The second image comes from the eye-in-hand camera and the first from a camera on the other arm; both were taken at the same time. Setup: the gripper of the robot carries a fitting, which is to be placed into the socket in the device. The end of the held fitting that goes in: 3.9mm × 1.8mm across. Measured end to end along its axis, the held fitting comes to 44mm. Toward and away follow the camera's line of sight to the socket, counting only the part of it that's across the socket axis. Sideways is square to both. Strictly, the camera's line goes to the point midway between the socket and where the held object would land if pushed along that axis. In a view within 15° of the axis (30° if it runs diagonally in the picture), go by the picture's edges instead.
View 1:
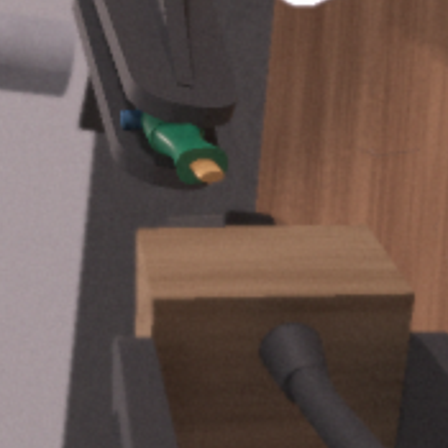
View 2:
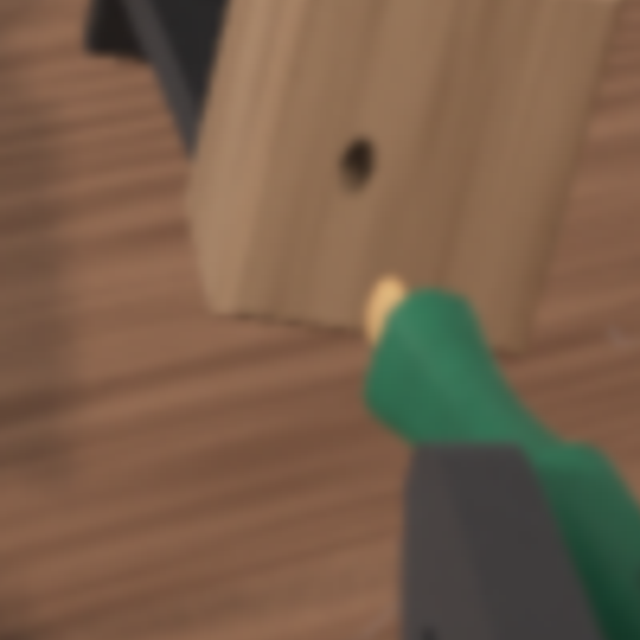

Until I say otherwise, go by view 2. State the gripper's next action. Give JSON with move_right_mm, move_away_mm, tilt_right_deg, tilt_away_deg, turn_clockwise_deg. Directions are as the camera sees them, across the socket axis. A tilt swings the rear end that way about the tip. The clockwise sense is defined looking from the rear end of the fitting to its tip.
{"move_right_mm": 1.6, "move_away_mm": 3.3, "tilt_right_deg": -10, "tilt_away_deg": 0, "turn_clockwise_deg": -4}
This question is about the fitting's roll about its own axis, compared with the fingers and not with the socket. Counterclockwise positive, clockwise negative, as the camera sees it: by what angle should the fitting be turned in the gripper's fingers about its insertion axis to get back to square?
15.0°
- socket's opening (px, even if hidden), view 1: (256, 270)
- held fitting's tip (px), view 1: (212, 176)
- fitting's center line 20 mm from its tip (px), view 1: (179, 139)
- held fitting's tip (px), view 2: (383, 308)
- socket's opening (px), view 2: (356, 167)
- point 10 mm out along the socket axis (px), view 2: (388, 246)
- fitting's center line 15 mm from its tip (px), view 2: (490, 453)
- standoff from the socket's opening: 21 mm
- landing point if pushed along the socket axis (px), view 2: (318, 134)
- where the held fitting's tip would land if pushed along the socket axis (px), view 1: (243, 249)
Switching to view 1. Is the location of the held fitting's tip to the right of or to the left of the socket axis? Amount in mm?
left, 1 mm
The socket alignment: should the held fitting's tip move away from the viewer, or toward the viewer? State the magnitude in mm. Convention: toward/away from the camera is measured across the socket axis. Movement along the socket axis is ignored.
away, 4 mm
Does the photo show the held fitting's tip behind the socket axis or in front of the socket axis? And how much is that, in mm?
in front, 4 mm
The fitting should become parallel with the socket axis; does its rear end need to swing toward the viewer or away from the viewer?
toward
